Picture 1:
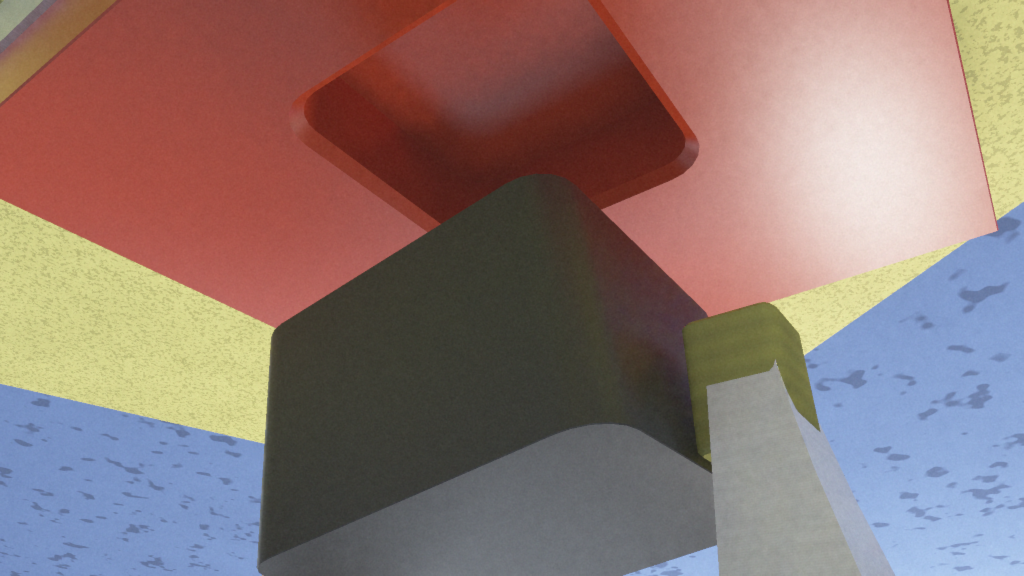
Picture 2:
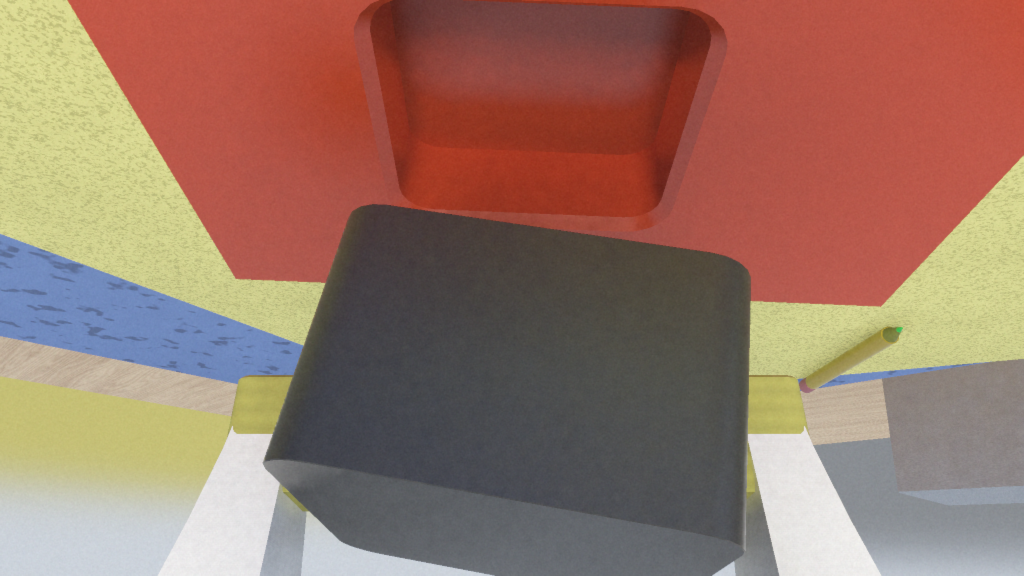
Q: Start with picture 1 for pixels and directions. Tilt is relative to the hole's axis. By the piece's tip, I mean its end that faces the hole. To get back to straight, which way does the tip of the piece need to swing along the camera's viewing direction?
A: Toward the camera

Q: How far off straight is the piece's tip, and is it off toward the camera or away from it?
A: 5°, away from the camera

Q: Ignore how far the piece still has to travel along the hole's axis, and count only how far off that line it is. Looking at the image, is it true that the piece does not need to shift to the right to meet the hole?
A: No

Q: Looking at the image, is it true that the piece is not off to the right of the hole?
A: Yes

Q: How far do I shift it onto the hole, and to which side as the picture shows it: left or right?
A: 0.9 mm to the right

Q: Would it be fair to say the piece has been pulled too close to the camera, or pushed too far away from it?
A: pushed

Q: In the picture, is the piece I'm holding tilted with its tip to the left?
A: Yes

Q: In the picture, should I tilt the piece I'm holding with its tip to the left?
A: No

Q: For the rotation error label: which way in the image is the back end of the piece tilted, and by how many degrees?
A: Right, 6°
